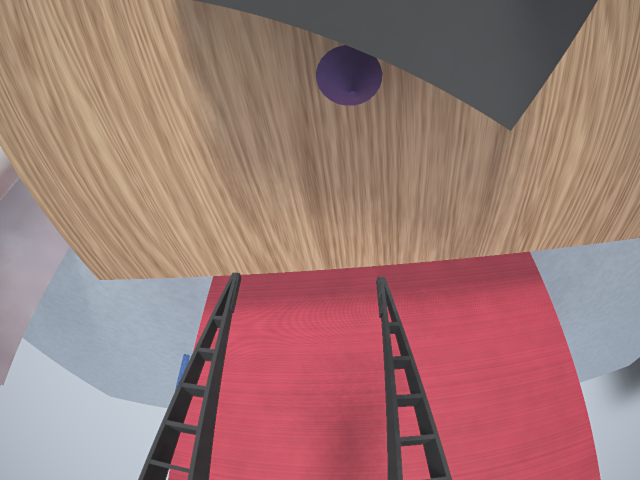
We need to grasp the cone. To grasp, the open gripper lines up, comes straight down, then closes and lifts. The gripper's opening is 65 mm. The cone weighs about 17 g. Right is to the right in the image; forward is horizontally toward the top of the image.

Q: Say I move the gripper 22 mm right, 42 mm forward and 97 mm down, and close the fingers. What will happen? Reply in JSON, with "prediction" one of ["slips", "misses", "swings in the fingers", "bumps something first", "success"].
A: {"prediction": "misses"}

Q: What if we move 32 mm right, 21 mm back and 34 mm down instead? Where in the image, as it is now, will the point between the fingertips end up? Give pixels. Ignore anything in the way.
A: (365, 254)

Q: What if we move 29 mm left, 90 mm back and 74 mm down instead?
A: (281, 270)
